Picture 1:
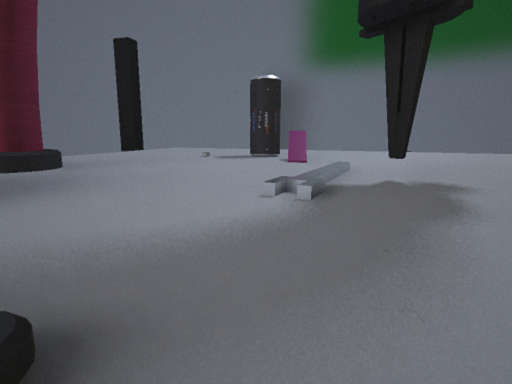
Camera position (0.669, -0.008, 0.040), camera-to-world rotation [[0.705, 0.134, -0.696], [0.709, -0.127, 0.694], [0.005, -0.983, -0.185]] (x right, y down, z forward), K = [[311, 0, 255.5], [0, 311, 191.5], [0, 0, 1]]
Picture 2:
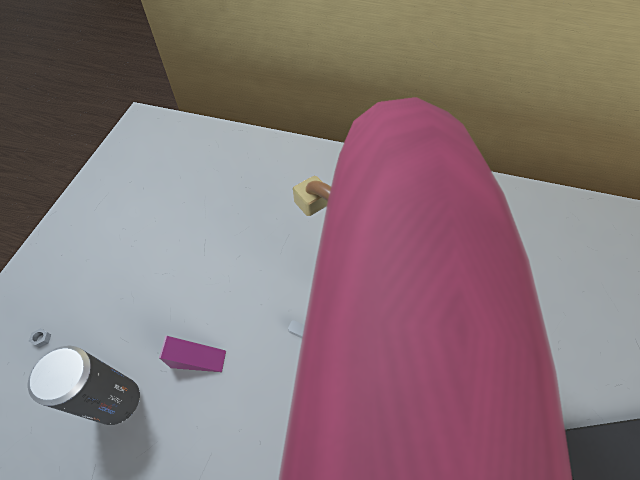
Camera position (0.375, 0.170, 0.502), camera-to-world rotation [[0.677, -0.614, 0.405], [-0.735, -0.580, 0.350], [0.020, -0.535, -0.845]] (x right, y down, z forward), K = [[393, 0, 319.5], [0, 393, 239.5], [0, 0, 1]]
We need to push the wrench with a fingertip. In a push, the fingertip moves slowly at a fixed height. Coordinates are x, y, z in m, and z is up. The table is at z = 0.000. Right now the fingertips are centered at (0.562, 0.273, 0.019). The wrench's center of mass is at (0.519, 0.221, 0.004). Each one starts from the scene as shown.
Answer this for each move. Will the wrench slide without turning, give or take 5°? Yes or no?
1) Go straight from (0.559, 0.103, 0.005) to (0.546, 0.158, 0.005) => Yes
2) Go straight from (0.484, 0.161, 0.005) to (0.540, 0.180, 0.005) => No
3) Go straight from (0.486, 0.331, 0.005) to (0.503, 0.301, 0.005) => Yes
